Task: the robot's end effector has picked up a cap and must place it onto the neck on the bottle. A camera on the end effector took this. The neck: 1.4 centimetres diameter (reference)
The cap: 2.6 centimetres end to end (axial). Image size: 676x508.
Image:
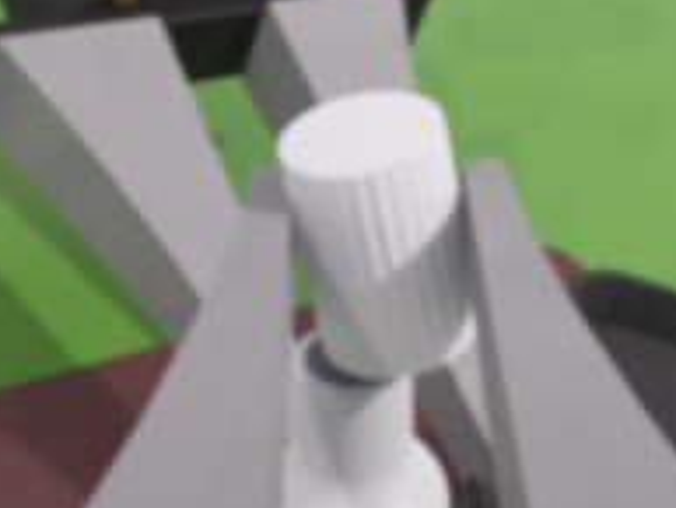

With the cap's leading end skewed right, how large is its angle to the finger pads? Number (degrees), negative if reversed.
10
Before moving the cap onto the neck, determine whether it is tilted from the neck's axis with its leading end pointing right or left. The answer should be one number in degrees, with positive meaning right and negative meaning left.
10
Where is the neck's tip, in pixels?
[352, 355]
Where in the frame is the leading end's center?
[401, 325]
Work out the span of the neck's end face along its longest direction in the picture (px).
117
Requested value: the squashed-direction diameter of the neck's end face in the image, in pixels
75
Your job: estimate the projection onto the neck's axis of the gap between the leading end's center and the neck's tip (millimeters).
3.7
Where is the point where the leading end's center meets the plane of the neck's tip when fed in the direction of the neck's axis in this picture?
[401, 352]
